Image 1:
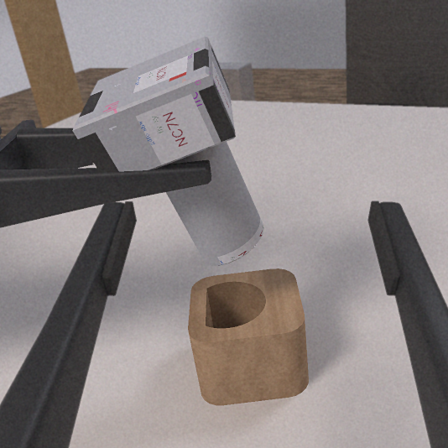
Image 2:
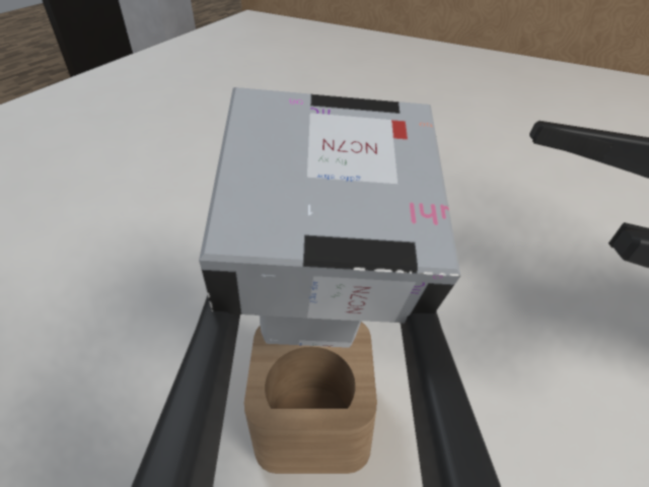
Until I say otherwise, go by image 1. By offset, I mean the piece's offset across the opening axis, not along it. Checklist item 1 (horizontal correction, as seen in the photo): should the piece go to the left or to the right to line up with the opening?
Left
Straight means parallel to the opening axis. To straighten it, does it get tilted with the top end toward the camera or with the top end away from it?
Top away
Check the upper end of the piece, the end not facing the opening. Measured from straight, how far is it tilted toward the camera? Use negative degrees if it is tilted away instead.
4.9°
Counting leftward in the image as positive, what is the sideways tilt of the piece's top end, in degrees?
15.6°
